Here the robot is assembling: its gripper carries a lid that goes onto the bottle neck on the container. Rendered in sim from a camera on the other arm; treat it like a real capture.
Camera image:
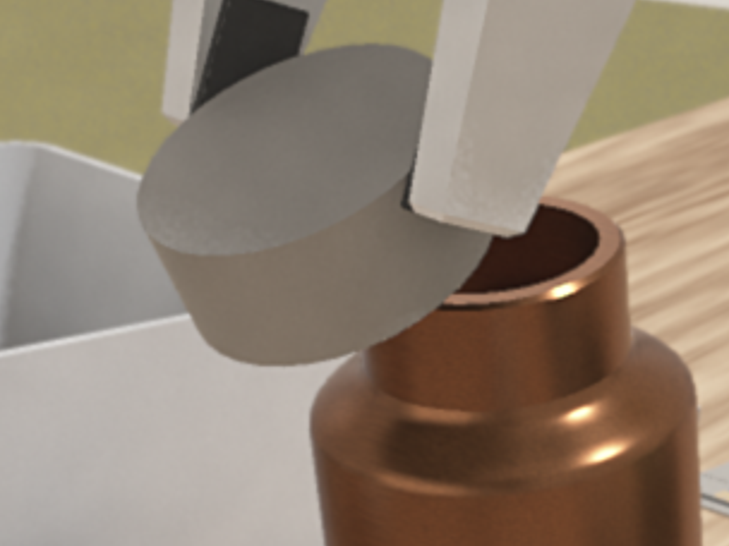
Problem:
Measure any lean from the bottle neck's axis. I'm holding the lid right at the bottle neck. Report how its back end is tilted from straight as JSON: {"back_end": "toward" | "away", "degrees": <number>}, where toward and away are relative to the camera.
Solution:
{"back_end": "toward", "degrees": 11}
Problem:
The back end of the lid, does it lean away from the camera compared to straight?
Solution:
No
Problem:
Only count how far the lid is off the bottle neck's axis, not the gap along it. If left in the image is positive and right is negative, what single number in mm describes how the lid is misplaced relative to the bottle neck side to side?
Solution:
+18.1 mm
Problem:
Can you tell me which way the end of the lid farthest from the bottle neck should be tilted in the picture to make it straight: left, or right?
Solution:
Right
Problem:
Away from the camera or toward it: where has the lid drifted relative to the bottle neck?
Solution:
Toward it
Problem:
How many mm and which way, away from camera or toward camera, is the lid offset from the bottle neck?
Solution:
13.2 mm toward the camera.
